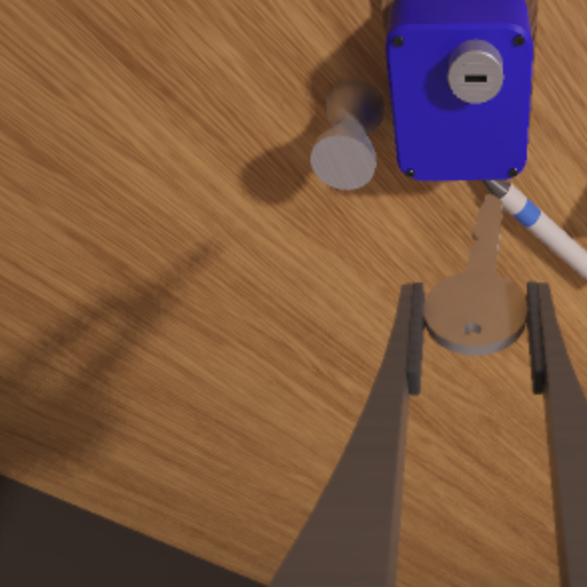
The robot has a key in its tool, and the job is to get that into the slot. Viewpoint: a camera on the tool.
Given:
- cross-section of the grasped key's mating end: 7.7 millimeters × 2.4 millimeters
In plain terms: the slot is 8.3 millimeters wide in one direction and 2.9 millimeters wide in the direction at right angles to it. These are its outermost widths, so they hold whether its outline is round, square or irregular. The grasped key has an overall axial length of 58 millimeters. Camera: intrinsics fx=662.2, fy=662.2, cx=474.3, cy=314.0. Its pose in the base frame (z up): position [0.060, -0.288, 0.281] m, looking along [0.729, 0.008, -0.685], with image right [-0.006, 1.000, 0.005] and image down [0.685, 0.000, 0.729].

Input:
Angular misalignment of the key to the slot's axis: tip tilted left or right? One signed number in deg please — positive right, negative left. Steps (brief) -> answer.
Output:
Tip at (489, 198)
50 mm back along its center line: (473, 325)
If it were straight, that would be at (494, 327)
The difference has a component of 20.2 px left
At about 4.26 px/mm, that's 20.2 / 4.26 = 4.7 mm
Its rear end leans asin(4.7 / 50) = 5° that way, so its tip points right
Answer: 5
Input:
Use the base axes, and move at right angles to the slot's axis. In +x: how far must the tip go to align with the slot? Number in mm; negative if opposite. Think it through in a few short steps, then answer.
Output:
Move right ≈ -3.6 mm, along [-0.03, 1.00, 0.00]
Move away from the camera ≈ 3.0 mm, along [1.00, 0.03, 0.00]
x: -3.6 × -0.03 + 3.0 × 1.0 = 3.1 mm
Answer: 3.1
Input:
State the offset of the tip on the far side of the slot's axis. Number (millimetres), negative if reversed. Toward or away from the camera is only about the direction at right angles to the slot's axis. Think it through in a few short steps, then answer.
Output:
Tip at (489, 198), slot at (475, 78)
Gap along the axis ≈ 76.7 mm
Pushed straight in, it lands at (485, 70)
Its miss has a component of 7.8 px towards the camera
Scale that way ≈ 2.58 px/mm
Offset = 7.8 / 2.58 = 3.0 mm
Answer: -3.0
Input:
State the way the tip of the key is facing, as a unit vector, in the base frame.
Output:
[0.01, 0.10, -1.00]
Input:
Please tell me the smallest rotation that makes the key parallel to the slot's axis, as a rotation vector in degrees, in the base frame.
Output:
[-5, 0, 0]
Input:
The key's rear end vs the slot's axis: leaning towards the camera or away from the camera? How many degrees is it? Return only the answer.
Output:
towards, 1°
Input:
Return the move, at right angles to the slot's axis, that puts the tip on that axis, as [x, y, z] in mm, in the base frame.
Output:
[3.1, -3.5, 0.0]
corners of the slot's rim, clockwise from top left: (464, 74), (487, 74), (486, 82), (464, 82)
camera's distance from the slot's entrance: 25.9 cm
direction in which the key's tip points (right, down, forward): [0.09, -0.72, 0.69]
